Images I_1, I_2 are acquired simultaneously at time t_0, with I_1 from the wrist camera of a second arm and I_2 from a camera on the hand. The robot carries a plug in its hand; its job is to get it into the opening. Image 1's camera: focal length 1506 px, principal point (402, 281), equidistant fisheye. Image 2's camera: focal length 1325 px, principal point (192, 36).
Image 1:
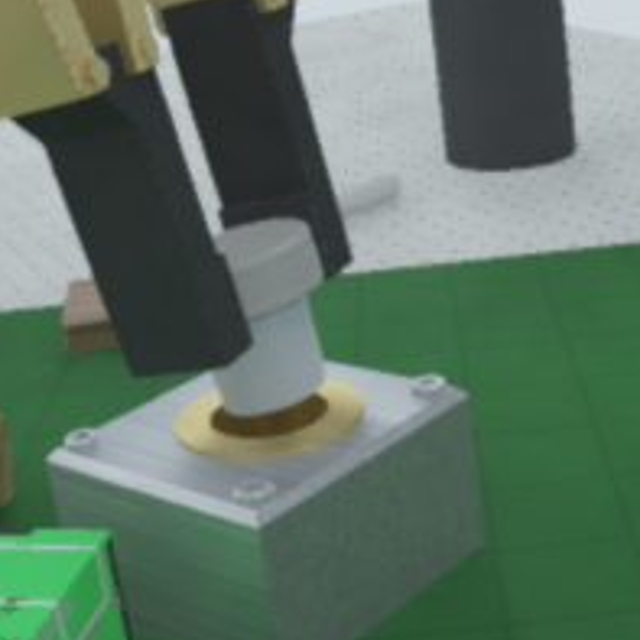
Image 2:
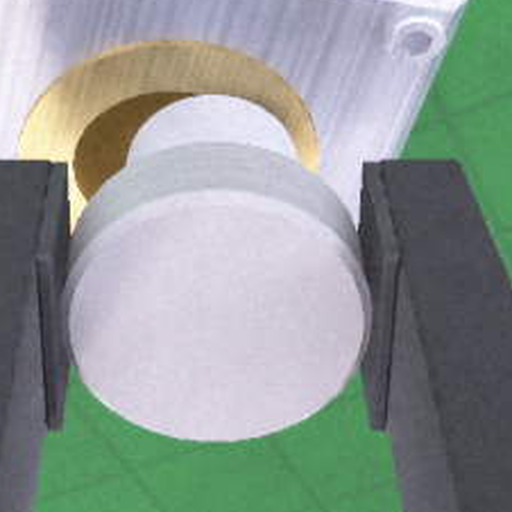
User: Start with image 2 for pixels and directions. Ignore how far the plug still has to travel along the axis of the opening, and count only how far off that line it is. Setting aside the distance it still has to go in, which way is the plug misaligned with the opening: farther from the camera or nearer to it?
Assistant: Nearer

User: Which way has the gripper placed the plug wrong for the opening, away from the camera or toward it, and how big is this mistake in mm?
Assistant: Toward the camera, 0.7 mm.

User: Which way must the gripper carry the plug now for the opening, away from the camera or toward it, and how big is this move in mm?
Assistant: Away from the camera, 0.7 mm.

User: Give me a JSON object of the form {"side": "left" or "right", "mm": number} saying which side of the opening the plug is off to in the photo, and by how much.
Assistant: {"side": "right", "mm": 5.2}

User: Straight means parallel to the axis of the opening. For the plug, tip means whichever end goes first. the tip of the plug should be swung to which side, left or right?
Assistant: left

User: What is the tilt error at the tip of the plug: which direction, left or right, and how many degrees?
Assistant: Right, 2°

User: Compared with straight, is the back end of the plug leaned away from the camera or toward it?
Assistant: Toward the camera

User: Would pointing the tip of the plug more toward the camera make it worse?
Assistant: No

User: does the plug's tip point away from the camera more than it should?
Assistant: yes
